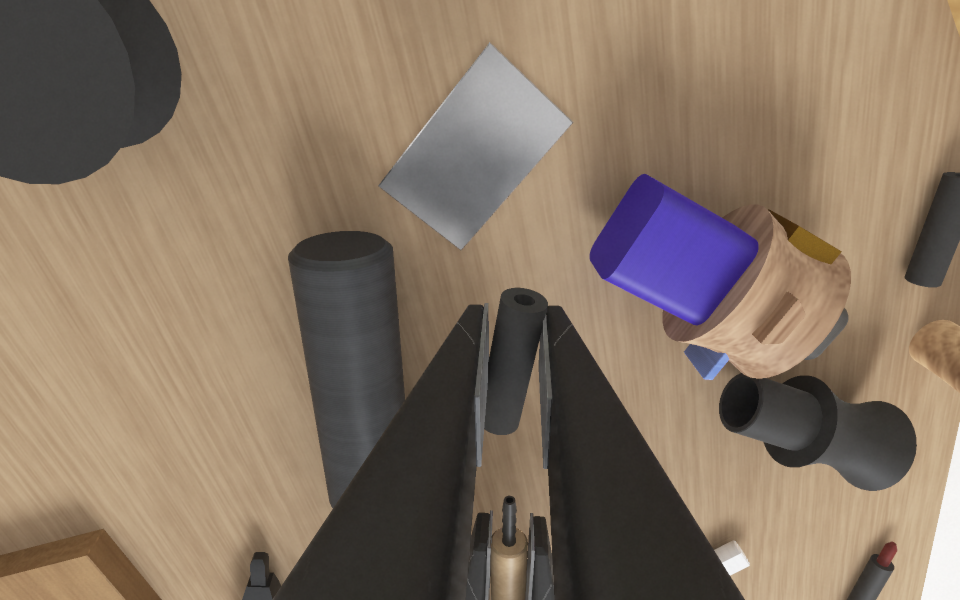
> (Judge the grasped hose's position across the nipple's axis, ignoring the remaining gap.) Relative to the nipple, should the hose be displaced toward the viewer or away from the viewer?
Away from the viewer
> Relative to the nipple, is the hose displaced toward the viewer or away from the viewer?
Toward the viewer
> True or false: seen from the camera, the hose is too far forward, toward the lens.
True
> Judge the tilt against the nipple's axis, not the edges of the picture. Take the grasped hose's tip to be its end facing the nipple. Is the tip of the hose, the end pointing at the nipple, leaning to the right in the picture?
No
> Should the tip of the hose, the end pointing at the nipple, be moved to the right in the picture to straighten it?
Yes
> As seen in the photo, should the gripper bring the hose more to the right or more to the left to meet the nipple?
It should bring it more to the right.
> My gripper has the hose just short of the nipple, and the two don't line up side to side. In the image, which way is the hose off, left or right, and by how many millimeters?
Left, 3 mm
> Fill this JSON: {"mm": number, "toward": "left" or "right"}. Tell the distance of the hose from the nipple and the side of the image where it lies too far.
{"mm": 3, "toward": "left"}
